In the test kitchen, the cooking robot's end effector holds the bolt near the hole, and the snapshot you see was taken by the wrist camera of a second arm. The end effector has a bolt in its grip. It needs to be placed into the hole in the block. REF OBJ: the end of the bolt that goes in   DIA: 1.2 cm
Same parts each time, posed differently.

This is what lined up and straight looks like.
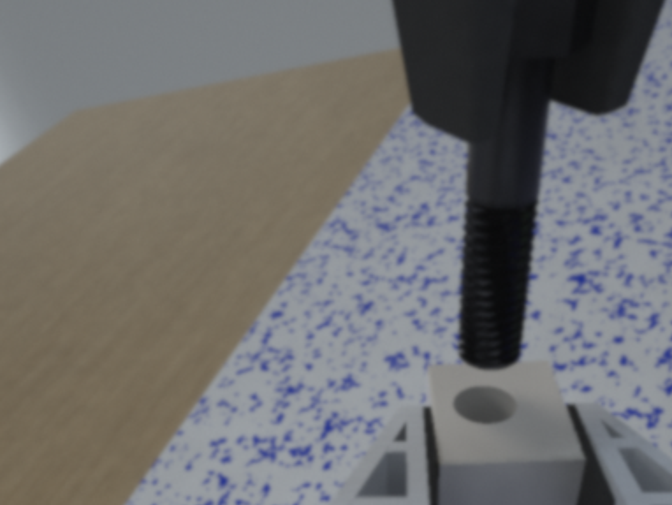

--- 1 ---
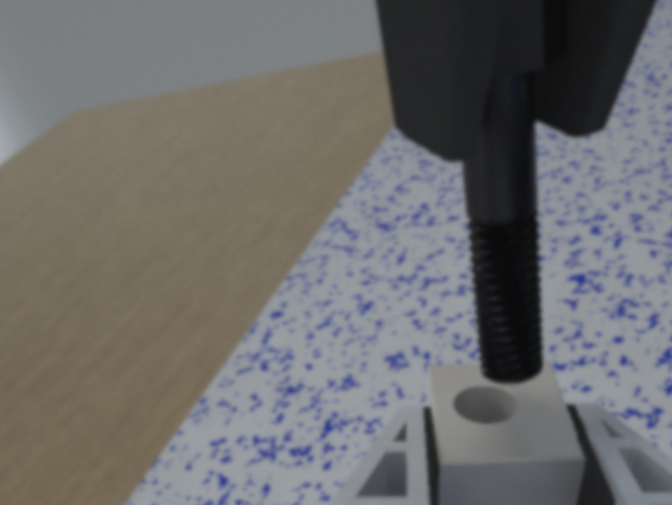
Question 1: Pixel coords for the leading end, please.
[512, 369]
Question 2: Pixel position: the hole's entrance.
[484, 404]

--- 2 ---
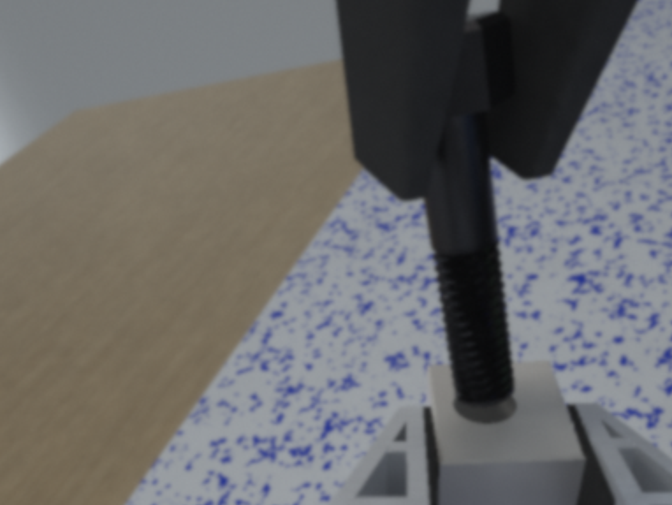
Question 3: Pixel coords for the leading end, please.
[485, 392]
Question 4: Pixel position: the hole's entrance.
[484, 404]

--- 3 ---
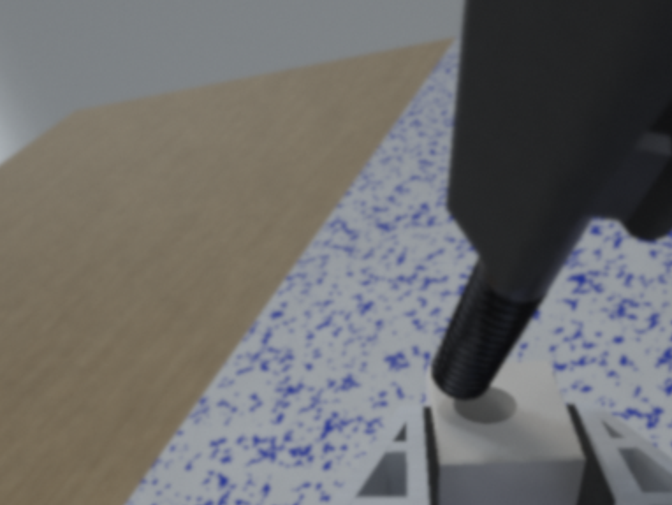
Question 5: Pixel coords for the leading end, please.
[460, 374]
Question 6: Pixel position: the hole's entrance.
[484, 404]

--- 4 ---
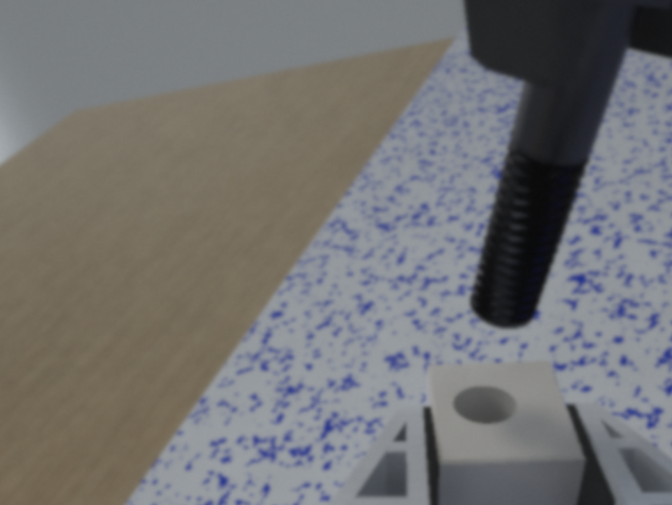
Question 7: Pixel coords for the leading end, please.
[501, 308]
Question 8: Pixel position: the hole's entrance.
[484, 404]

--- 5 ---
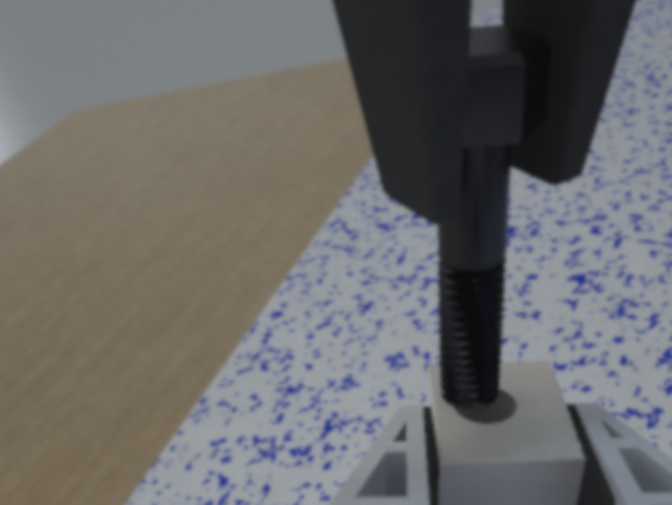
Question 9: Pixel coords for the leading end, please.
[469, 393]
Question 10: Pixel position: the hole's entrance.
[484, 404]
